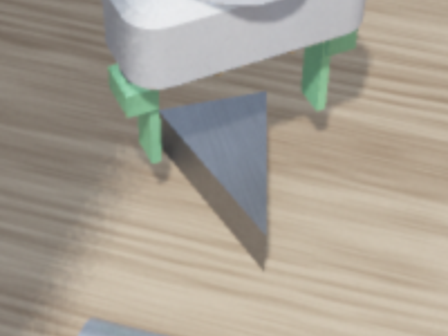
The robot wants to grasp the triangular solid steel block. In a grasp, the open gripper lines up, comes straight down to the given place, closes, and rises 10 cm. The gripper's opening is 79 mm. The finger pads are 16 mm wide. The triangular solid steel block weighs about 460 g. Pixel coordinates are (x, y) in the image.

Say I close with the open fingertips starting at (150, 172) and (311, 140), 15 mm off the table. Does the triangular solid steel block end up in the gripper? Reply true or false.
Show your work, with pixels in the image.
Way in: clear.
The fingers overlap it by 9 mm from their tips.
Width at the pads: 39 mm
Once gripped, the pads press on it about 15° from head-on.
Weight: about 460 g
Center of mass: (228, 160), 1 mm horizontally from the middle of where it's gripped
The pads can hold that.
Answer: true
